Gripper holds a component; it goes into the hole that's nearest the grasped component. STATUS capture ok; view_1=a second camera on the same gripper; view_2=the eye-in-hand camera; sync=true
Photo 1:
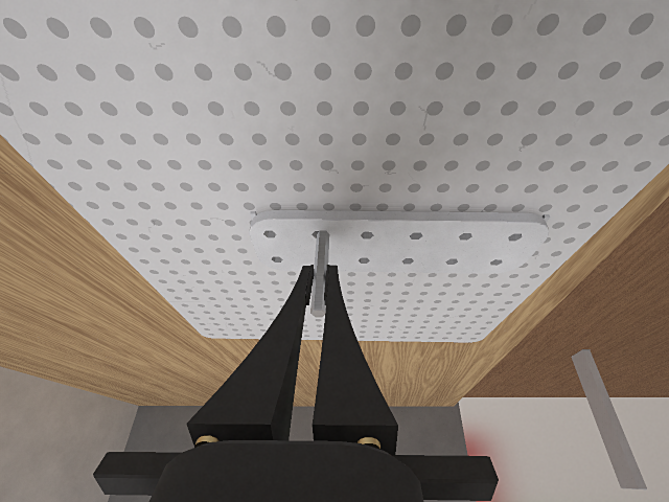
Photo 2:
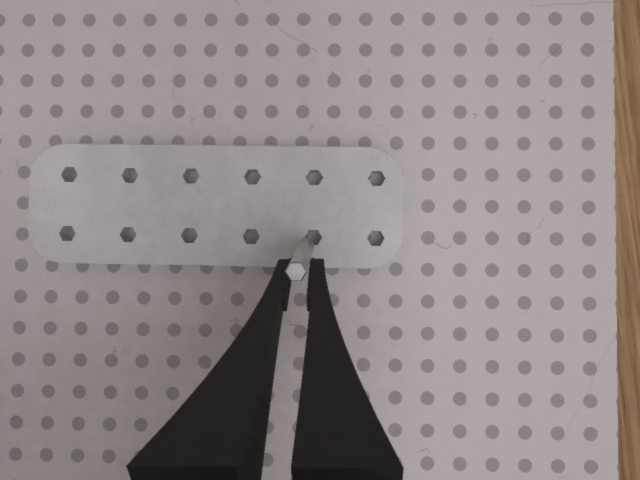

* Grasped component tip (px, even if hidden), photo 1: (323, 234)
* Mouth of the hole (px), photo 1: (318, 234)
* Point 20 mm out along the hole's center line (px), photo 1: (316, 264)
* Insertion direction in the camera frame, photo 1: [0.02, -0.83, 0.56]
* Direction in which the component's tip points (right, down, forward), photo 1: [0.02, -0.71, 0.70]
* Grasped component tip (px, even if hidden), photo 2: (306, 244)
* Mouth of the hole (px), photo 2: (313, 237)
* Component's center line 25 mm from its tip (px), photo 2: (302, 255)
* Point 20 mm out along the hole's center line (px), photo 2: (311, 235)
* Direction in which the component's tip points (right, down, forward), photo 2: [0.03, -0.16, 0.99]
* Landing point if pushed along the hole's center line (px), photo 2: (306, 244)
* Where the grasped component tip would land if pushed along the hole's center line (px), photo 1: (323, 231)
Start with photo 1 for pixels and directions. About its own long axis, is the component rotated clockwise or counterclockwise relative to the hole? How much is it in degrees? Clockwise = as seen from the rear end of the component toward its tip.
Counterclockwise, 1°
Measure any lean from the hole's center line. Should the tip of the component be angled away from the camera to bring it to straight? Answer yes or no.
no
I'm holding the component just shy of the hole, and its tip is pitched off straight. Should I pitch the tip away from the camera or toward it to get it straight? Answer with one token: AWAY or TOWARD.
TOWARD
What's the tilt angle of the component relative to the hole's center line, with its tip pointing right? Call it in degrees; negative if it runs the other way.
1
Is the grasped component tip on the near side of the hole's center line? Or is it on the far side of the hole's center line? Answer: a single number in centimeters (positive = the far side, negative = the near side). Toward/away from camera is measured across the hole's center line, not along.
-0.35
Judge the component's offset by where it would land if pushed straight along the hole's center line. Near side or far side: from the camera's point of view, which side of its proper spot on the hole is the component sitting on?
Near side
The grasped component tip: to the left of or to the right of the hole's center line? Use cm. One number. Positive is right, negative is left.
0.27
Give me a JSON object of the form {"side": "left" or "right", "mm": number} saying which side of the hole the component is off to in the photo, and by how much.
{"side": "right", "mm": 2.7}
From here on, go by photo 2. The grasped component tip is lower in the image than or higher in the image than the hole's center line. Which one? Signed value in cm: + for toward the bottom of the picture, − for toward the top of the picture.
0.32
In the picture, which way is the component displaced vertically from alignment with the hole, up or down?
Down
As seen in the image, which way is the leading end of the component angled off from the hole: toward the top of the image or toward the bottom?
top
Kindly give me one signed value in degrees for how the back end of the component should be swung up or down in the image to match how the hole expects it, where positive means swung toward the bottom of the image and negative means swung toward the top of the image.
-11°
